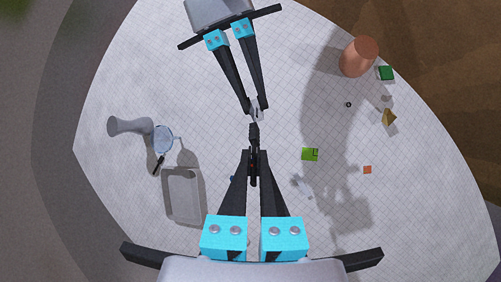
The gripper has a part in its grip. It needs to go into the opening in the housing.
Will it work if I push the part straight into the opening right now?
Not yet. Shift the part 0.21 cm right. Then slide it straight in.
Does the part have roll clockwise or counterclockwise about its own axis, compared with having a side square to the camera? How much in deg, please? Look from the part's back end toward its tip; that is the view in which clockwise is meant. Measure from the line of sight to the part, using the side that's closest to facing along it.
Can't tell exactly from this view: somewhere between 24° clockwise and 54° counterclockwise. I'd look again from closer, or from another side.
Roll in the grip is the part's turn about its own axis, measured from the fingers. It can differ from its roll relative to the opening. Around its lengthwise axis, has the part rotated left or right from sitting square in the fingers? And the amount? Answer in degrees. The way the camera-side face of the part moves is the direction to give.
Unclear from this view: somewhere between 89° left and 11° left. I'd look again from closer, or from another side.
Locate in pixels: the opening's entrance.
[256, 116]
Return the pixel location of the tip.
[254, 118]
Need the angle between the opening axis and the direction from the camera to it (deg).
36°
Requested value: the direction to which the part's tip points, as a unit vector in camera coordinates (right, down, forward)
[0.03, -0.69, 0.72]
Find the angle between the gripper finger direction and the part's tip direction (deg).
19°
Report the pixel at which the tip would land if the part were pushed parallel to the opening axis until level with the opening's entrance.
[254, 116]
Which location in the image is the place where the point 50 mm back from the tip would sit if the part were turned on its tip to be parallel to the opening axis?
[254, 156]
